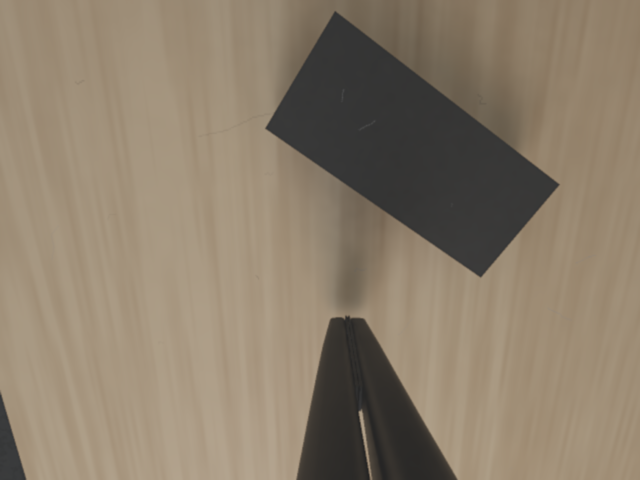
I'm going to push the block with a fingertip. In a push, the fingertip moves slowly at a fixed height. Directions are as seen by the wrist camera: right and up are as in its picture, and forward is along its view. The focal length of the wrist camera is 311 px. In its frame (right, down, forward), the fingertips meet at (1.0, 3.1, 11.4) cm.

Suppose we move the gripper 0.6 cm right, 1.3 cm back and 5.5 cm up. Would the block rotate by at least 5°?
Yes.

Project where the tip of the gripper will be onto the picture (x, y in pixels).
(368, 164)

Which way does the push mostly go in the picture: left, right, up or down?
up

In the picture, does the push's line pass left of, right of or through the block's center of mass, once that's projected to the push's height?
Left of it
